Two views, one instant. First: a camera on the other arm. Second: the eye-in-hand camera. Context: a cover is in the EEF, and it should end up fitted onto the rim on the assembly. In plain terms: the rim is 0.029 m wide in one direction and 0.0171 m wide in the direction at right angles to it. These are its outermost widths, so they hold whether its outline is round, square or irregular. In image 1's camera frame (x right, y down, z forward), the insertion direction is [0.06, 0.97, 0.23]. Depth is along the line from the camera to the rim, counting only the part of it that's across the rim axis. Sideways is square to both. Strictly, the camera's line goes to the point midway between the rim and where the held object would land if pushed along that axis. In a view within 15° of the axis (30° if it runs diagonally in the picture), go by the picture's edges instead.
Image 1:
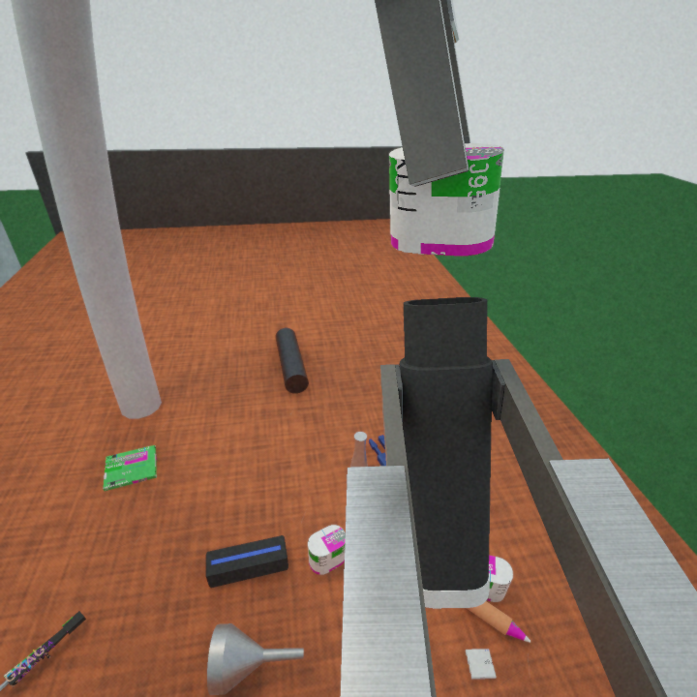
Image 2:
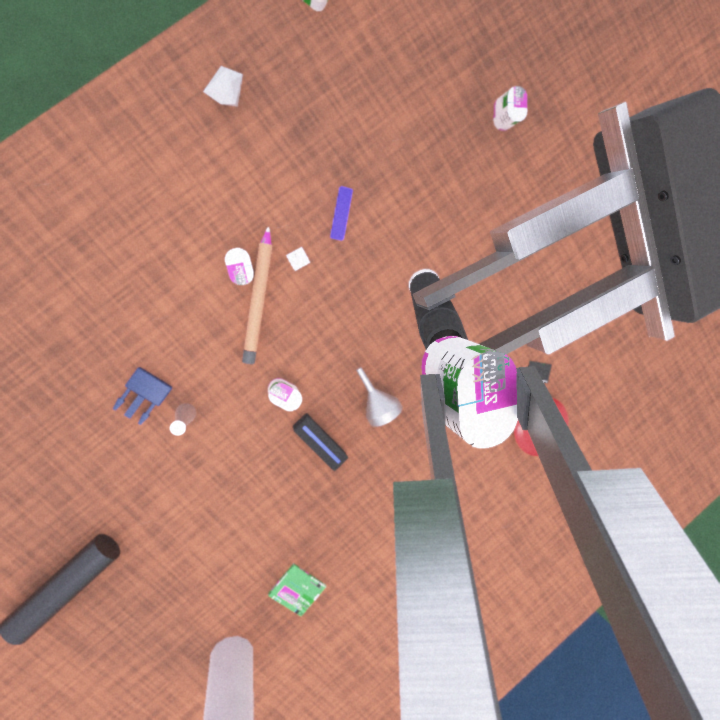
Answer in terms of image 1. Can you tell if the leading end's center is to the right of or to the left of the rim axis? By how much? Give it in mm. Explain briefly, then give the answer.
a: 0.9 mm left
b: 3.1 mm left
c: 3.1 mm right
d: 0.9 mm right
Leading end at (441, 242), rim at (444, 301)
Gap along the axis ≈ 20.3 mm
Pushed straight on, it lands at (441, 299)
Its miss has a component of 2.7 px to the left
Scale that way ≈ 2.87 px/mm
Offset = 2.7 / 2.87 = 0.9 mm
Answer: a
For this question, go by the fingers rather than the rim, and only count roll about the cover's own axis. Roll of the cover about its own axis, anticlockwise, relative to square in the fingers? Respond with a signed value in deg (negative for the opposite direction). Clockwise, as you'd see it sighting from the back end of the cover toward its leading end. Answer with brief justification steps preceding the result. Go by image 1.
Across its leading end, its midline runs from (392, 240) to (493, 244)
Square in the fingers, that would run from (392, 239) to (493, 244)
So it's rolled about 1° anticlockwise
Answer: +1
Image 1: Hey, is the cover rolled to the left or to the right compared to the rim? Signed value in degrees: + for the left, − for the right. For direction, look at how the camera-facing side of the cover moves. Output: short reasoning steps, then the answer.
Across its leading end, its midline runs from (392, 240) to (493, 244)
Matched to the rim, that would run from (391, 245) to (491, 238)
So it's rolled about 18° to the left
Answer: +18
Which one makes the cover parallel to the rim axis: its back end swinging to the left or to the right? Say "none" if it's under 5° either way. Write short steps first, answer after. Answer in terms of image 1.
Leading end at (441, 242)
20 mm back along its center line: (443, 183)
If it were straight, that would be at (440, 181)
The difference has a component of 3.2 px to the right
At about 3.09 px/mm, that's 3.2 / 3.09 = 1.0 mm
Its back end leans asin(1.0 / 20) = 3° that way, so its leading end points to the left
Answer: none
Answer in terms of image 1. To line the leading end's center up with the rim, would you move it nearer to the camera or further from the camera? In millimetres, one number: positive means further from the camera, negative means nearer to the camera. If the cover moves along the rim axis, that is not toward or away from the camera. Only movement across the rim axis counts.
-3.7
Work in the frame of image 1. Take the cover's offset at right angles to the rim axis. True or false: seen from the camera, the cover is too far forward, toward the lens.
False
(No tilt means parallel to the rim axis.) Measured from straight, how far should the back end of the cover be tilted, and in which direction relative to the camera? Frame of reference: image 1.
21°, away from the camera
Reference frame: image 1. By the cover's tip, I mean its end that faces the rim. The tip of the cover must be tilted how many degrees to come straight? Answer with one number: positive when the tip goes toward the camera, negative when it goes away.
+21°
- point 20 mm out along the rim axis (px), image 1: (443, 243)
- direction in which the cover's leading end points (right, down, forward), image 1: [0.08, 0.82, 0.57]
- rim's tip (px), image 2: (450, 355)
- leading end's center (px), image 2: (448, 378)
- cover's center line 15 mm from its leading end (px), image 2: (467, 388)
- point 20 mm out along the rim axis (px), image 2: (457, 374)
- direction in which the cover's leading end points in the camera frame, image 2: [-0.28, -0.22, 0.93]
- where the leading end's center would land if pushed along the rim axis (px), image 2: (442, 359)
